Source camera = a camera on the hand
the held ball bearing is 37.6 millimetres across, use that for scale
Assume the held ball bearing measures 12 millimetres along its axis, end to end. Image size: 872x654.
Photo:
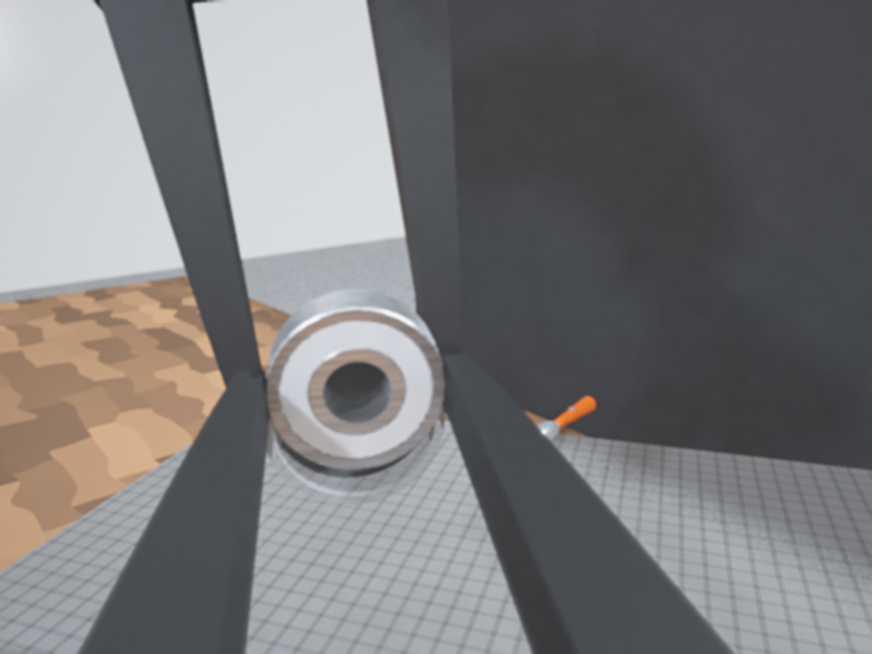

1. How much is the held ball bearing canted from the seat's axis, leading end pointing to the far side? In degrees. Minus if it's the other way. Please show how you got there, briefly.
Leading end at (354, 369)
10 mm back along its center line: (357, 389)
If it were straight, that would be at (357, 386)
The difference has a component of 2.8 px to the far side
At about 4.39 px/mm, that's 2.8 / 4.39 = 0.6 mm
Its back end leans asin(0.6 / 10) = 3° that way, so its leading end points to the near side
So: -3
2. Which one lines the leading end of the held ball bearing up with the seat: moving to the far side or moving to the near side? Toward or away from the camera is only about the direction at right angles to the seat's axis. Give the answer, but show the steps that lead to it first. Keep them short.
Leading end at (354, 369), seat at (355, 425)
Gap along the axis ≈ 3.0 mm
Pushed straight in, it lands at (353, 364)
Its miss has a component of 60.2 px to the near side
Scale that way ≈ 3.99 px/mm
Offset = 60.2 / 3.99 = 15.1 mm
So: Far side
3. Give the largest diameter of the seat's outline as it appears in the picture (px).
163 px
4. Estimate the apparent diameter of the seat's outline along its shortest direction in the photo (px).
146 px
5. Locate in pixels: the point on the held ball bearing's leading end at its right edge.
(436, 356)
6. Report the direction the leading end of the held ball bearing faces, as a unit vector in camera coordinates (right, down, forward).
[-0.16, -0.36, 0.92]
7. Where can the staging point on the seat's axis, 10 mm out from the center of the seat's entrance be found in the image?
(358, 444)
